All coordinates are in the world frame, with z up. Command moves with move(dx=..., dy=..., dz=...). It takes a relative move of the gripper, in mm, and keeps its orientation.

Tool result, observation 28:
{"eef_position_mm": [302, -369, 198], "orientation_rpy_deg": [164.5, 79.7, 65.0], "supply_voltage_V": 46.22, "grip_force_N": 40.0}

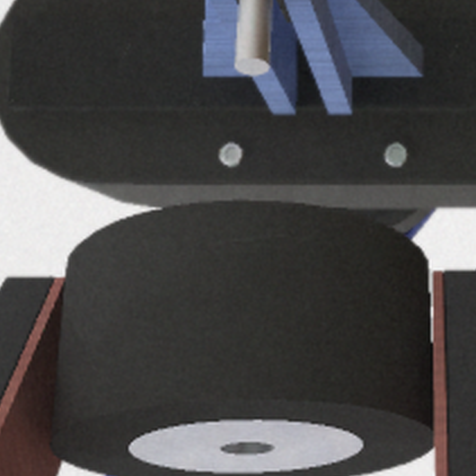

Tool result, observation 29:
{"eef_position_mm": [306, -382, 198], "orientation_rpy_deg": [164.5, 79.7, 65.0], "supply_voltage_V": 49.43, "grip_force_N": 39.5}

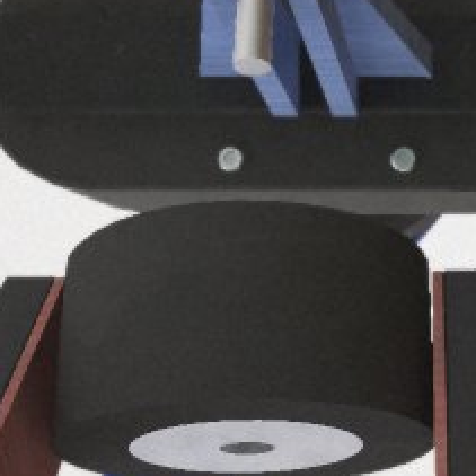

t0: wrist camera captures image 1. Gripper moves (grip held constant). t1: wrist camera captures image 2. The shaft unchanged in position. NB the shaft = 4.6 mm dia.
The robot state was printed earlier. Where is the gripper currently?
[306, -382, 198]

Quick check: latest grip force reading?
39.5 N
